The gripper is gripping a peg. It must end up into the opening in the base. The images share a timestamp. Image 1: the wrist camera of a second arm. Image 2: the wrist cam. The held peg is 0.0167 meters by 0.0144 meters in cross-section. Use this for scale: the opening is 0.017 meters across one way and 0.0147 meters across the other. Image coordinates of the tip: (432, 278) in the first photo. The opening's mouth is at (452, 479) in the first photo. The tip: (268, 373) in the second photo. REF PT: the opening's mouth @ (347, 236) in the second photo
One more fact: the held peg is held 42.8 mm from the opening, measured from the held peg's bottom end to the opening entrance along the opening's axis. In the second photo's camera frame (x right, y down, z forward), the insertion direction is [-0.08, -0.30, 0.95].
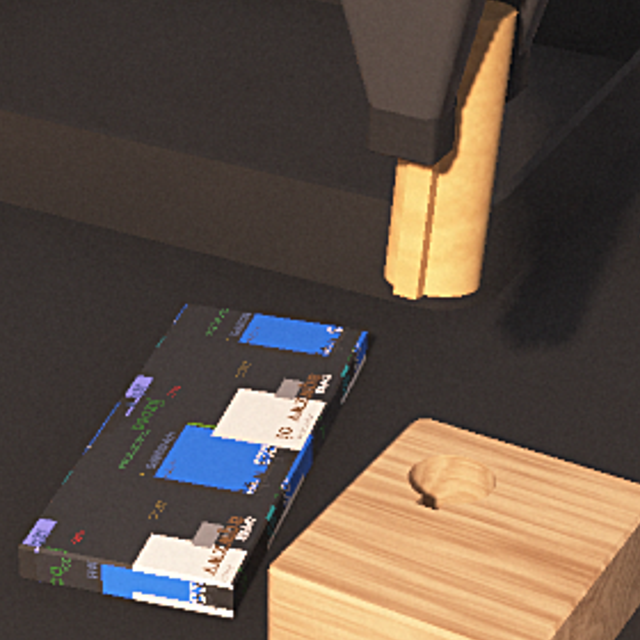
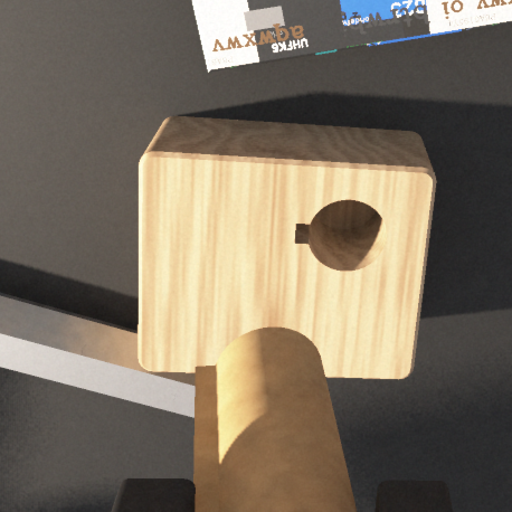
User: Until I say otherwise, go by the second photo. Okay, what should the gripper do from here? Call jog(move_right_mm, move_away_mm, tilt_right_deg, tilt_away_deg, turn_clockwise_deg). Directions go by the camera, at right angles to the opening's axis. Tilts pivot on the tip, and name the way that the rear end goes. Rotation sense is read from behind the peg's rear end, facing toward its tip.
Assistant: jog(11.8, 1.1, -8, 0, 1)
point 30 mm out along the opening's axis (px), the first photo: (463, 321)
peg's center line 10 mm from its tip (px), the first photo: (440, 215)
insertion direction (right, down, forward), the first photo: [-0.01, 0.83, 0.56]
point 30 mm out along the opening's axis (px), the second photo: (353, 326)
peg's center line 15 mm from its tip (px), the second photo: (278, 454)
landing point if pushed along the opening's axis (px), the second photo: (283, 230)
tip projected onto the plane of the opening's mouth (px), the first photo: (417, 512)
